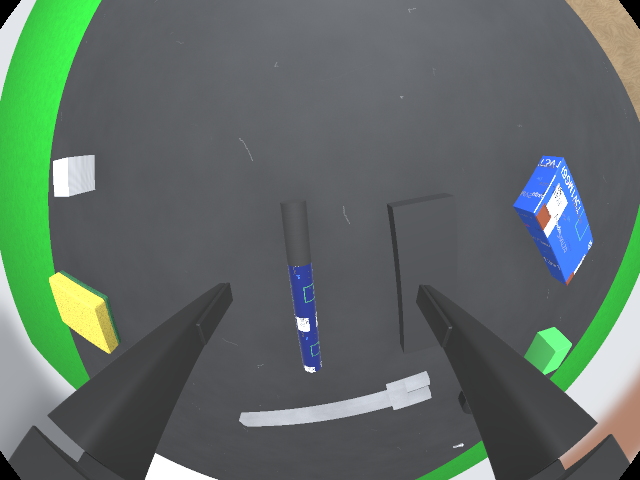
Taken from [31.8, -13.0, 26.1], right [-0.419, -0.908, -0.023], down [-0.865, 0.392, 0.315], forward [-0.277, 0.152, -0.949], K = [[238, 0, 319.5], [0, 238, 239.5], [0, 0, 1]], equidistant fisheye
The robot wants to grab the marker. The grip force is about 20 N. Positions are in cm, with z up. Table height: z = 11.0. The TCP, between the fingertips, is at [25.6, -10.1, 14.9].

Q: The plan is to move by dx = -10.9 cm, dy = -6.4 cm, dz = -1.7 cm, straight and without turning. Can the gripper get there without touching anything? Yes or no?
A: Yes

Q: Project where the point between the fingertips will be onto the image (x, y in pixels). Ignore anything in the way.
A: [447, 352]

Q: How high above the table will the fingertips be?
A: 2.3 cm
